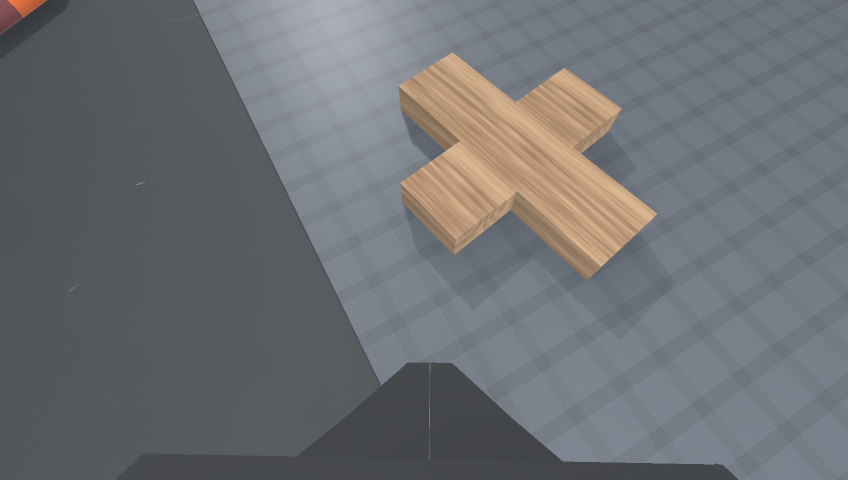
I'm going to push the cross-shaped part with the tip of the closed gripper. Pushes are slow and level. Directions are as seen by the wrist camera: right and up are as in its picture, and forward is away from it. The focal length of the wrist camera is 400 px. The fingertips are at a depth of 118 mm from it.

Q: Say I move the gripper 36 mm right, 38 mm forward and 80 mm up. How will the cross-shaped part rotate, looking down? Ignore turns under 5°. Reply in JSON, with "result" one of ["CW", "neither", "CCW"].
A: {"result": "neither"}

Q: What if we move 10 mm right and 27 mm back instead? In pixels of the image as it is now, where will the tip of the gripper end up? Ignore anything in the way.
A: [476, 433]

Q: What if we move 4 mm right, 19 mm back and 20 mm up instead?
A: [445, 338]
